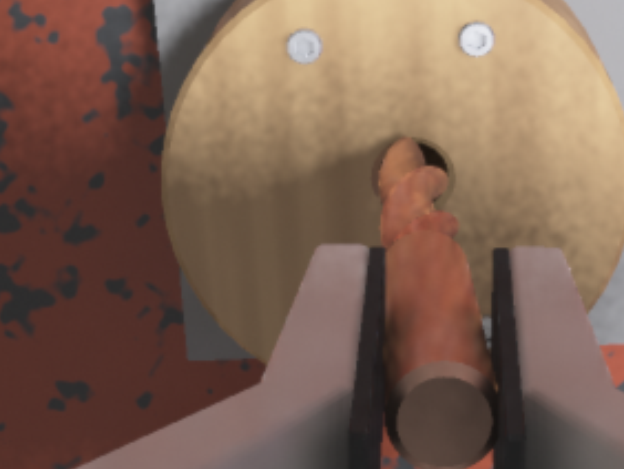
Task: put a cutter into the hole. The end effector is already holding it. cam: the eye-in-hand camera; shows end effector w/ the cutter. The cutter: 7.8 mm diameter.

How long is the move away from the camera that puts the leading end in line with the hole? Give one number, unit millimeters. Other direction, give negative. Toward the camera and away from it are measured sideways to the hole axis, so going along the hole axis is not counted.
2
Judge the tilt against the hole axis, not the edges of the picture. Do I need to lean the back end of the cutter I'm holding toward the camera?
No.
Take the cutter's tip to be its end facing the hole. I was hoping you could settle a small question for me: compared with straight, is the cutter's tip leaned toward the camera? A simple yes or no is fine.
No
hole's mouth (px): [413, 177]
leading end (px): [411, 167]
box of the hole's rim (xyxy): [378, 144, 448, 210]
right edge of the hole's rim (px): [448, 178]
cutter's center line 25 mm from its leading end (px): [418, 221]
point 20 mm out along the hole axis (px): [412, 239]
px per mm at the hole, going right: 8.3
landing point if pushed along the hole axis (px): [411, 159]
